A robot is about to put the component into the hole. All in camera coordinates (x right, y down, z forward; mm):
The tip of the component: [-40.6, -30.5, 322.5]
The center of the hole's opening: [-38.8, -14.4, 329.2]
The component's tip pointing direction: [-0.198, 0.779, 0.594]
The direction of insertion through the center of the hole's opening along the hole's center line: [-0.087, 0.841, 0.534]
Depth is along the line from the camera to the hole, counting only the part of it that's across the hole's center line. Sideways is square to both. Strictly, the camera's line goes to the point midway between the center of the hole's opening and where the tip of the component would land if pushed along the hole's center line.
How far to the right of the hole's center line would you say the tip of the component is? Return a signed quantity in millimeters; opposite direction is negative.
-3.1
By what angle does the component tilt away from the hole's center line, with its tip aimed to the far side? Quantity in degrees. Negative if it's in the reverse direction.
+5
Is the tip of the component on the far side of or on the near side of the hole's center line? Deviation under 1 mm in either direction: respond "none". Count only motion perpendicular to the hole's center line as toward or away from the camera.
Far side
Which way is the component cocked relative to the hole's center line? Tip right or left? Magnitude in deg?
Left, 6°
